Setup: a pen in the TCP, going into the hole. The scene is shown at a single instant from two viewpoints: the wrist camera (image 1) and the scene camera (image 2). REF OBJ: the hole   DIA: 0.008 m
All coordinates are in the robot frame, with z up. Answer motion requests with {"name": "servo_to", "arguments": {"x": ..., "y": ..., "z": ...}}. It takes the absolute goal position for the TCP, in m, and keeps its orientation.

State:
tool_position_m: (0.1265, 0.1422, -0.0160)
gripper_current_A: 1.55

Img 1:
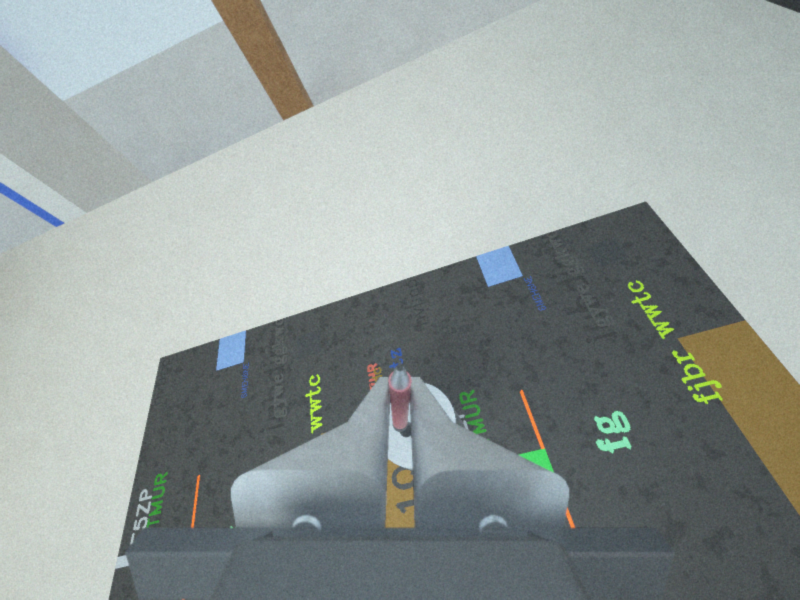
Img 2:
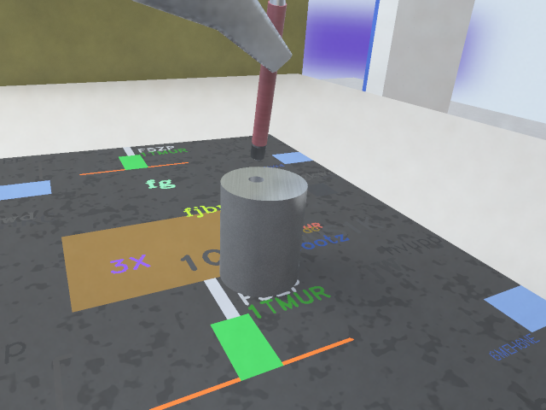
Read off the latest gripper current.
1.55 A
